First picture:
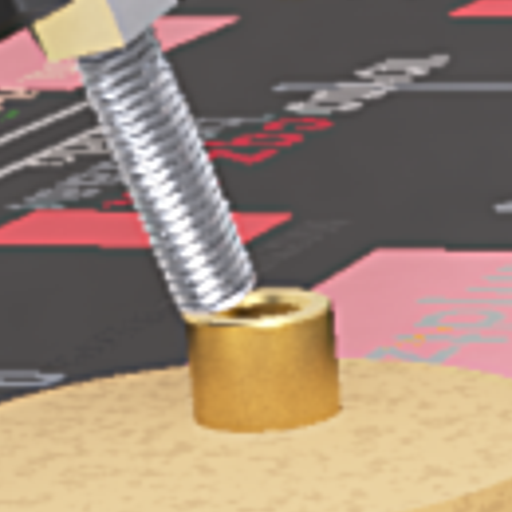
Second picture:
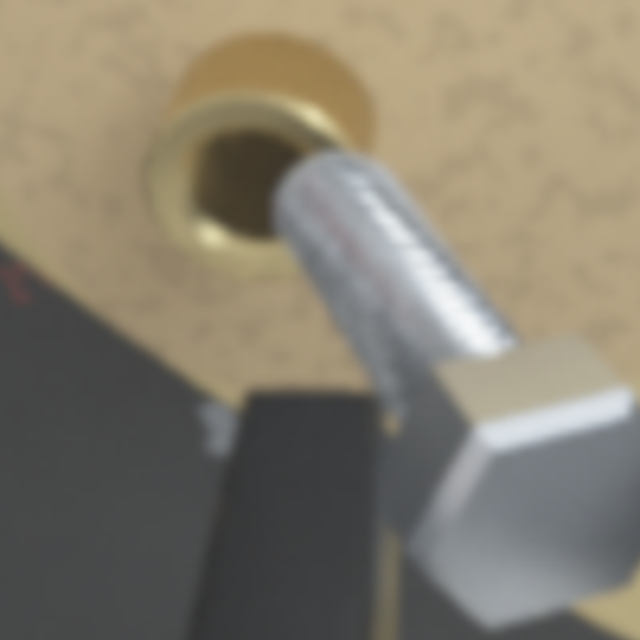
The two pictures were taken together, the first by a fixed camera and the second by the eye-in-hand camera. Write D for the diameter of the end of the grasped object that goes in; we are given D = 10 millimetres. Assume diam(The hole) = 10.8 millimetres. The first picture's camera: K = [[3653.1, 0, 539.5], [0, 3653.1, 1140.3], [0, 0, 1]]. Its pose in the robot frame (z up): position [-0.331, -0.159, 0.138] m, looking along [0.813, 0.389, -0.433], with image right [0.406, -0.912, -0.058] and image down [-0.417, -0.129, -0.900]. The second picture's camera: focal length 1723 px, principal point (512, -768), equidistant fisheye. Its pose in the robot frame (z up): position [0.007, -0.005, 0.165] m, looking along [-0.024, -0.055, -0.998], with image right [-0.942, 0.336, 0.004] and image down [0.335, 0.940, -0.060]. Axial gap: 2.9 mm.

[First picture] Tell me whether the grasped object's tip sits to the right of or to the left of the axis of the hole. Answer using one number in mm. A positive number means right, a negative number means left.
-4.6
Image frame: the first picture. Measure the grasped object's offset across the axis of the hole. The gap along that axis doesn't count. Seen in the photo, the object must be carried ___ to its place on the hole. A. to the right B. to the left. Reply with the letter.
A
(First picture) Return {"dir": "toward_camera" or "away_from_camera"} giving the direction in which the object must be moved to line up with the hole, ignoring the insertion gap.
{"dir": "away_from_camera"}
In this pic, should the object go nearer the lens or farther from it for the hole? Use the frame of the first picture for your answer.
Farther
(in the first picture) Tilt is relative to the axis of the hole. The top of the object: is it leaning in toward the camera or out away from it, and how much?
In toward the camera, 15 degrees
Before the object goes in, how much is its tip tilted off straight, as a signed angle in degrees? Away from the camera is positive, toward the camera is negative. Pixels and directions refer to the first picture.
+15°
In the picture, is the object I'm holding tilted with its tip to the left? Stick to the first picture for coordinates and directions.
No
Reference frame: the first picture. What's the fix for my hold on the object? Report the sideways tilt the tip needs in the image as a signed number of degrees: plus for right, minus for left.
-16°
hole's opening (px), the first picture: (258, 306)
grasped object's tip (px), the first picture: (217, 293)
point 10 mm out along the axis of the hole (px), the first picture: (250, 221)
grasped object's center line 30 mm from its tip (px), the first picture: (122, 64)
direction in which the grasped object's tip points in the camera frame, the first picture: [0.30, 0.70, 0.65]
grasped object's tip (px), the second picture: (335, 204)
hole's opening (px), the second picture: (253, 192)
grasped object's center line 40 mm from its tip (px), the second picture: (538, 488)
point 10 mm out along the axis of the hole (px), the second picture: (235, 253)
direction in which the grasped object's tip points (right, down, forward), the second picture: [-0.37, 0.07, 0.92]
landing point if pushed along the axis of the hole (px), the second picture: (338, 187)
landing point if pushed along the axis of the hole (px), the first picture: (219, 318)
